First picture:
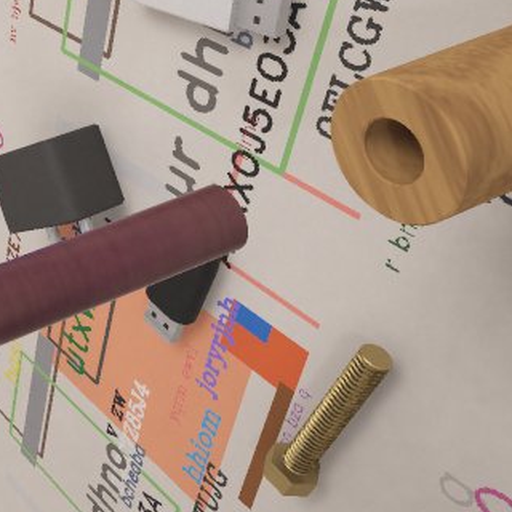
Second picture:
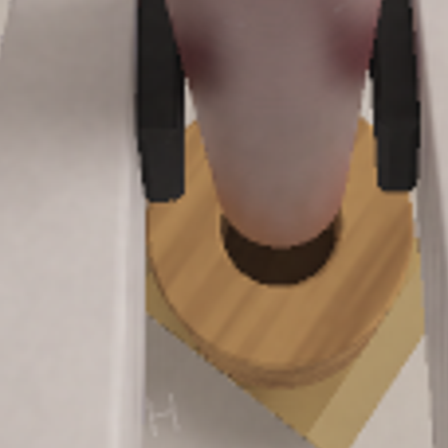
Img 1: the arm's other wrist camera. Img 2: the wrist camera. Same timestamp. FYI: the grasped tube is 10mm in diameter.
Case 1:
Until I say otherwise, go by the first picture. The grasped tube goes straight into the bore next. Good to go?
Yes. It's lined up and straight, so guide it straight in.
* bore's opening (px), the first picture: x=391, y=152
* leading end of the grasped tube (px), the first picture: x=223, y=217
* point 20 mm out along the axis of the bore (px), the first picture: x=287, y=193
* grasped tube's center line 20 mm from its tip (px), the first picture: x=105, y=263
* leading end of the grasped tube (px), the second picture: x=280, y=178
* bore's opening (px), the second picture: x=279, y=223
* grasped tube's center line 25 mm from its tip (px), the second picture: x=279, y=129
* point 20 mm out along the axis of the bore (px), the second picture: x=278, y=196
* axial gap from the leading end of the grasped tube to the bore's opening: 31.6 mm
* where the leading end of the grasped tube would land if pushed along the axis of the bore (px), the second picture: x=282, y=222
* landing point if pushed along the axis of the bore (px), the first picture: x=391, y=151
